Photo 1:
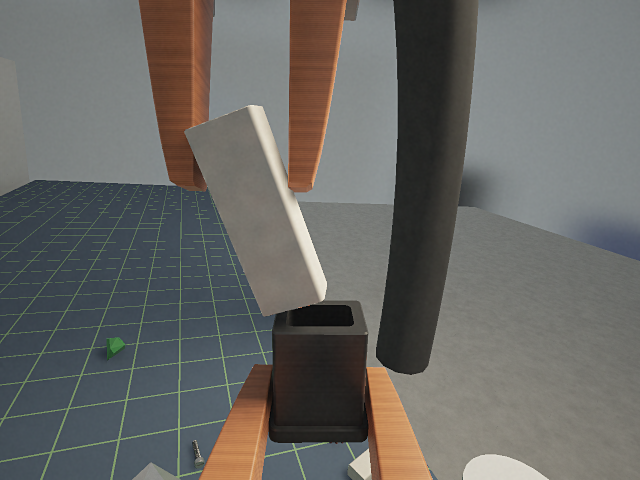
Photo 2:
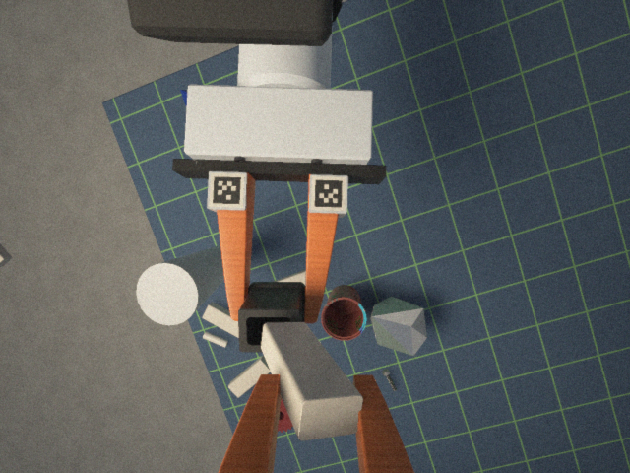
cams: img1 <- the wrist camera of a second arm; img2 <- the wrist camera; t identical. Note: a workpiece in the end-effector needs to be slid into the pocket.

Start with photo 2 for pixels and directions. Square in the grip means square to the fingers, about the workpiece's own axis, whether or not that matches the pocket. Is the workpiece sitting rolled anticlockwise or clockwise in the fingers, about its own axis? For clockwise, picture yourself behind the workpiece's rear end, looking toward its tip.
Clockwise
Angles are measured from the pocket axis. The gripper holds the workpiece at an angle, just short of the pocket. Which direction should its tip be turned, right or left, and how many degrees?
Right, 19 degrees
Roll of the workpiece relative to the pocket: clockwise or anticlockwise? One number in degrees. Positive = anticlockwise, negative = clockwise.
-7
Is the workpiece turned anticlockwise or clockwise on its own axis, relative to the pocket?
Clockwise
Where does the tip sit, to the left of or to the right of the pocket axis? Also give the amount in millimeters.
6.2 mm right
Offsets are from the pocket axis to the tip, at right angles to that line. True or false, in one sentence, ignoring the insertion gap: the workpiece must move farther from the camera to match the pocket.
True, it must move farther from the camera.
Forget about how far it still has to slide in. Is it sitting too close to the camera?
Yes
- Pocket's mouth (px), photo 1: (319,315)
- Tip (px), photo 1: (295,299)
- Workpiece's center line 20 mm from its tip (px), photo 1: (268,230)
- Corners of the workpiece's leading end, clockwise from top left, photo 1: (271,297), (327,282), (324,301), (261,318)
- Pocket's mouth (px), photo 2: (268,331)
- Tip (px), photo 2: (283,336)
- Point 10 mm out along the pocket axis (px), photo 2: (265,343)
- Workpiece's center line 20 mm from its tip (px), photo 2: (299,362)
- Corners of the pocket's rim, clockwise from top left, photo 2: (246,317), (291,317), (291,345), (246,345)
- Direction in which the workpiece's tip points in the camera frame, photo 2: [-0.34, -0.15, 0.93]
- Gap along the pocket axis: 4.6 mm
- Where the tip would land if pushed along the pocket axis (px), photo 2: (285,330)
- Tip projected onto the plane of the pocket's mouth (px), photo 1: (295,315)
